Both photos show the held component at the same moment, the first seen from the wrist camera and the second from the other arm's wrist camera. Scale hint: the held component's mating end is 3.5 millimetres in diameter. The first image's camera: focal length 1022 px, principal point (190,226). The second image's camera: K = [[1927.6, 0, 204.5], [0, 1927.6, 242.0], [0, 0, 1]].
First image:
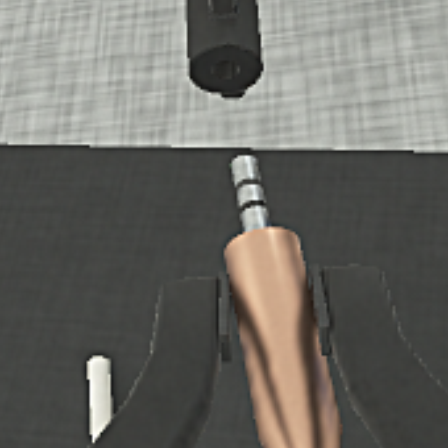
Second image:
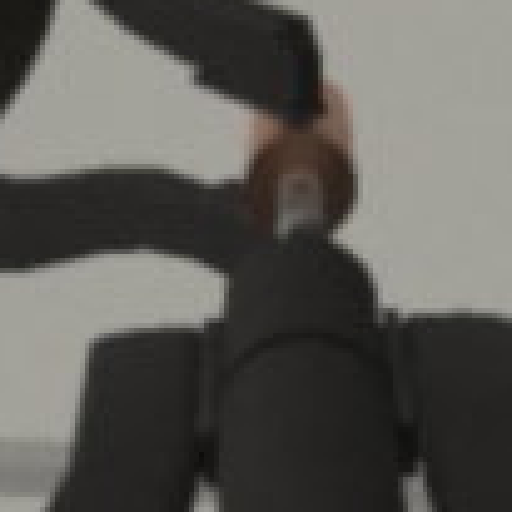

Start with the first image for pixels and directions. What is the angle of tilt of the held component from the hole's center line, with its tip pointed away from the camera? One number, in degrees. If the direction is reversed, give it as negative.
-1
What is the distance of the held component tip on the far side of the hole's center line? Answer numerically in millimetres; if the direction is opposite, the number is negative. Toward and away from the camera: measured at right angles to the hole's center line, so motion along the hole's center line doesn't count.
0.3
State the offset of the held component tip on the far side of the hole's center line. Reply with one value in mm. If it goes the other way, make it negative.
0.3
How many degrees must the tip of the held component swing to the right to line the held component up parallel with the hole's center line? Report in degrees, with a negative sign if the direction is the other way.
6
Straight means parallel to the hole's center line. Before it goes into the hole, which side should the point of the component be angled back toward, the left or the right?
It should be angled back toward the right.
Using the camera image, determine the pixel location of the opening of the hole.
(225,70)
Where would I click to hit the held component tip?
(243,160)
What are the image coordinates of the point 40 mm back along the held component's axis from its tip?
(302,441)
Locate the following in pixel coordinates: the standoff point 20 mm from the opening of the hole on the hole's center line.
(232,184)
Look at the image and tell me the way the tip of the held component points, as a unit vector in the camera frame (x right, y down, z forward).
[-0.14, -0.83, 0.53]
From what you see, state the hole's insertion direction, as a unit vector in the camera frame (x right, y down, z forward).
[-0.03, -0.84, 0.54]
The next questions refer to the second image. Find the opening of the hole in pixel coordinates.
(300,305)
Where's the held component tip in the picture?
(301,235)
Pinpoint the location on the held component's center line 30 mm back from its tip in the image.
(300,142)
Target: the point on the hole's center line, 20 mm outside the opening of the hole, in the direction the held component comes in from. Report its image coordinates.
(294,197)
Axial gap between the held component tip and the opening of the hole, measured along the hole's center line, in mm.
15.9 mm
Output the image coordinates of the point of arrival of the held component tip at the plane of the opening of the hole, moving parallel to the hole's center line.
(306,325)
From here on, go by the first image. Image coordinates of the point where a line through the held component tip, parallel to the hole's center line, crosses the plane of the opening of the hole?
(236,70)
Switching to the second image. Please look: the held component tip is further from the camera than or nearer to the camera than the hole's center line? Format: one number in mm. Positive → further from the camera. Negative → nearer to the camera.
1.6
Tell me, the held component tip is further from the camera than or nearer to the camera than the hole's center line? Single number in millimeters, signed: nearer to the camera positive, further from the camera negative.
-1.6
